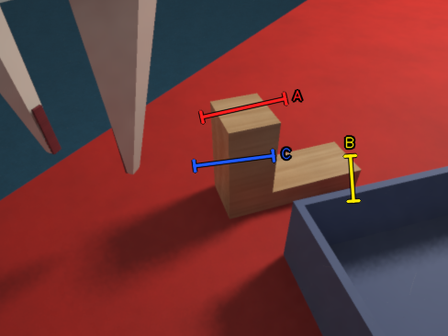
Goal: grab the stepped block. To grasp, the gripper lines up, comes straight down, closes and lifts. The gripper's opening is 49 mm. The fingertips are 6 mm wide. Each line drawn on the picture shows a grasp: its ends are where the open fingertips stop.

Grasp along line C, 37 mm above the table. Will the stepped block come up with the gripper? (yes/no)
yes
